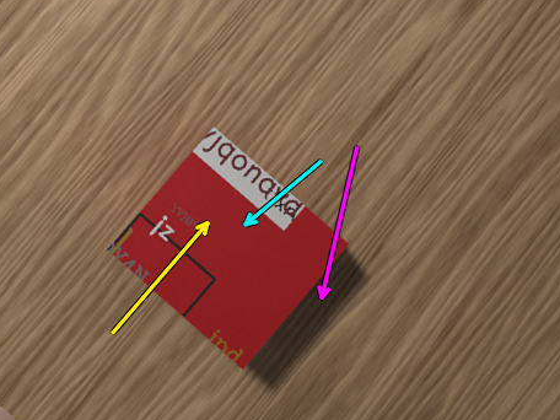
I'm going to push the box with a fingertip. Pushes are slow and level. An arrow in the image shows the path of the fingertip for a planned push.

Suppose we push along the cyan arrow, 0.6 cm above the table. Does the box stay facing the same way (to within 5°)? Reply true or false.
true
